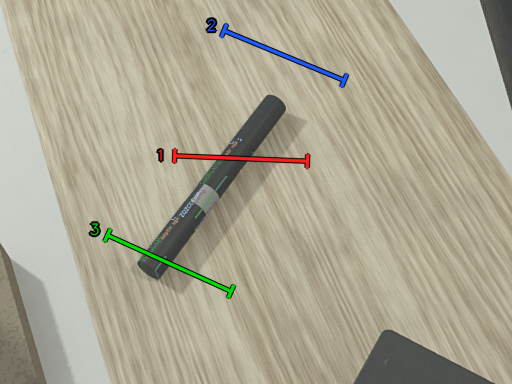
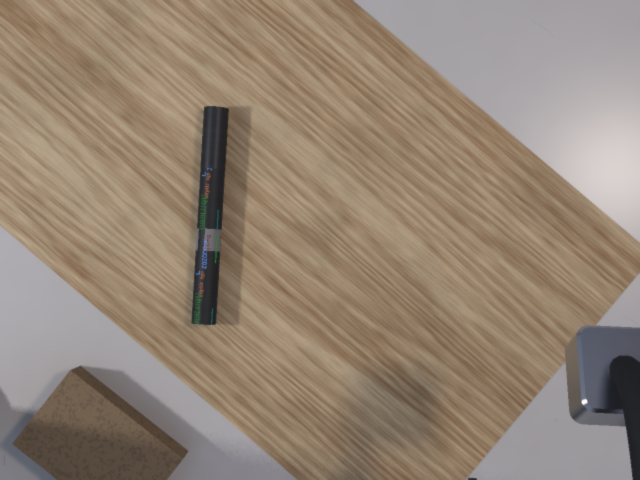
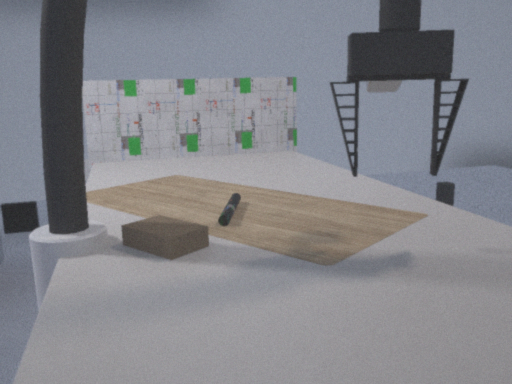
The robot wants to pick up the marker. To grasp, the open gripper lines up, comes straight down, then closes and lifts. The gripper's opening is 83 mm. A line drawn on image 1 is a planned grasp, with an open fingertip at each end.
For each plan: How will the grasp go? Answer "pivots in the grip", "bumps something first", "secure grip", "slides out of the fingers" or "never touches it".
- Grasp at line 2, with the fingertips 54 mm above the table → never touches it
